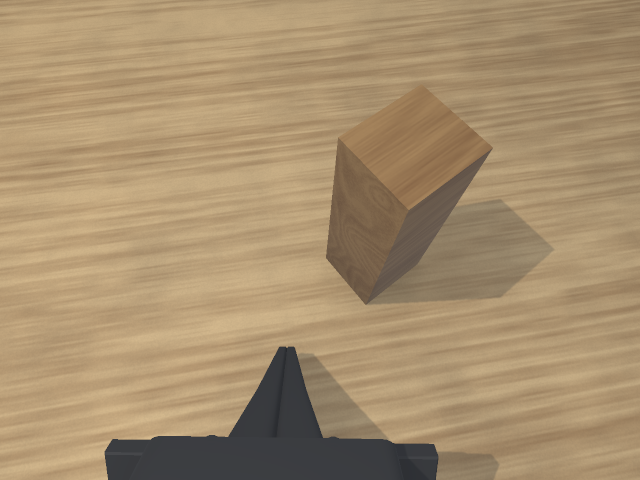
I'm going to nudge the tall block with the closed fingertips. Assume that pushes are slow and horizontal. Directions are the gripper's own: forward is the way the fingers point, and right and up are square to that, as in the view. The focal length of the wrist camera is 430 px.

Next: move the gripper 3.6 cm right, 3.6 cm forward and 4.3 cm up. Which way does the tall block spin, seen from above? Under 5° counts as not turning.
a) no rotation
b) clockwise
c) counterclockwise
b
